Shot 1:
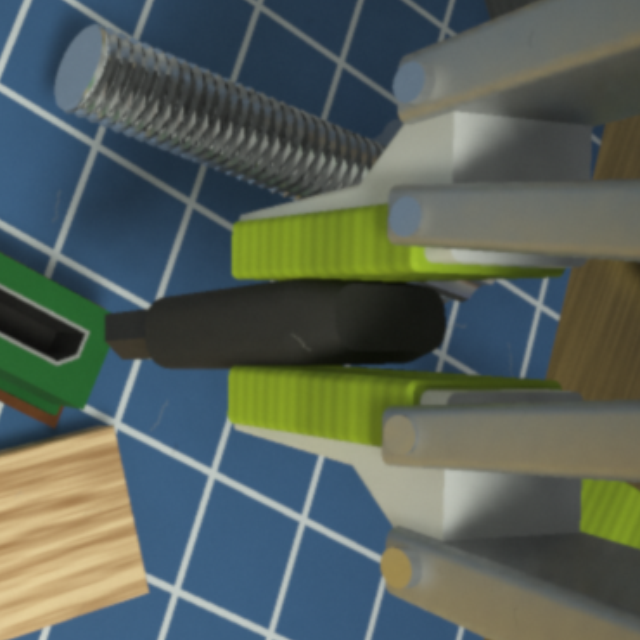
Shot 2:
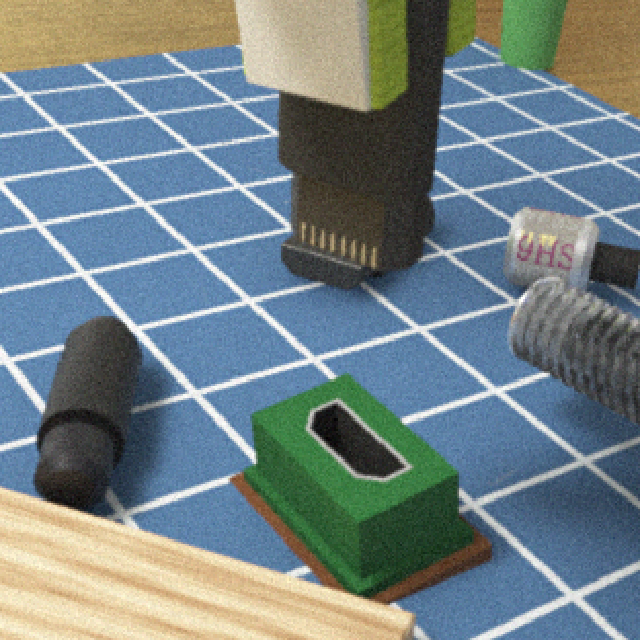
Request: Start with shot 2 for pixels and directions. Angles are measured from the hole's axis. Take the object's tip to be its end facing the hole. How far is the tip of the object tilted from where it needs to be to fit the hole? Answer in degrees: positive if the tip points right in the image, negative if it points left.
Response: -5°

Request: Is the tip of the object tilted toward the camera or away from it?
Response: toward

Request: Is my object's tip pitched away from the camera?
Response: No.

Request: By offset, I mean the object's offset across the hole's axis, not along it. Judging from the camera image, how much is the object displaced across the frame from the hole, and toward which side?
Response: 1.4 mm toward the right

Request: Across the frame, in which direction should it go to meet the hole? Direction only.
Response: left

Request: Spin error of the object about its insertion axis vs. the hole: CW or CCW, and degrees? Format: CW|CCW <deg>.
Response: CCW 24

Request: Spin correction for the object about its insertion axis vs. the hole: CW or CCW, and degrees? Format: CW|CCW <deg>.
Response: CW 24

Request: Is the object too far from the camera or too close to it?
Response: Too close to the camera, by 2.1 mm.
